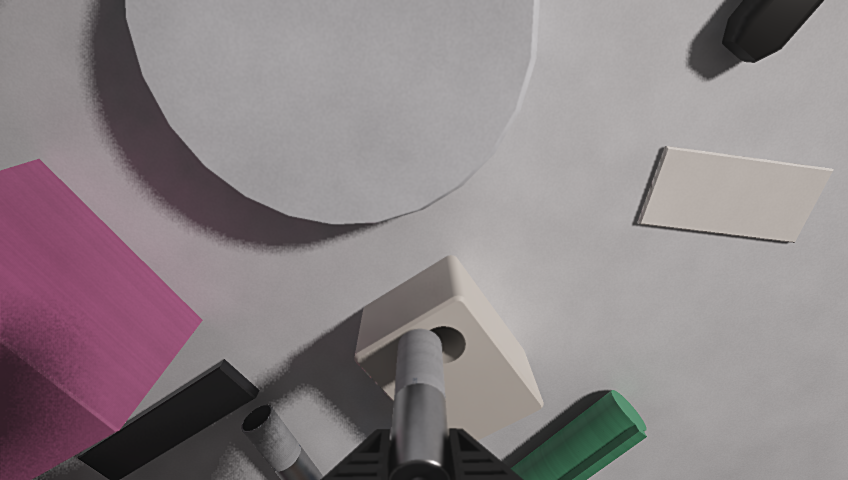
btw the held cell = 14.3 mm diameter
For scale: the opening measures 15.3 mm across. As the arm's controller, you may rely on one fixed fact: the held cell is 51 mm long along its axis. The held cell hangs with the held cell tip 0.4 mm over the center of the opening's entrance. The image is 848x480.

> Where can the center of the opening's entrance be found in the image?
(442, 345)
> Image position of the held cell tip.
(419, 346)
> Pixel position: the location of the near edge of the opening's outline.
(441, 326)
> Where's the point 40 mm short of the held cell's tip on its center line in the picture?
(419, 446)
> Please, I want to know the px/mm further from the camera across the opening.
2.5
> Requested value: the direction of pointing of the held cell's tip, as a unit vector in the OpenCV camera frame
[-0.01, -0.39, 0.92]
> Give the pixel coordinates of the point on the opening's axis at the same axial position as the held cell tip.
(442, 345)
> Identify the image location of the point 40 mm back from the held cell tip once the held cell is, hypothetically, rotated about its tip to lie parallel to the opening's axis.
(422, 449)
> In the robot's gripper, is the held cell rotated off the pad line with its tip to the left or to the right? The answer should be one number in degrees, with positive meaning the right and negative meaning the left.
+1.1
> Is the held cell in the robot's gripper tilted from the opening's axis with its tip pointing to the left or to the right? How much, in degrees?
right, 1.0°
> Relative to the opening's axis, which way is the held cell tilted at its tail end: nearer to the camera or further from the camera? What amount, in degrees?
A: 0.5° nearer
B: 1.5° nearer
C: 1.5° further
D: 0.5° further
B
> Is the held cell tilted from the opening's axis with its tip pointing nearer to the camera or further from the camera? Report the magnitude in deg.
further, 1.5°
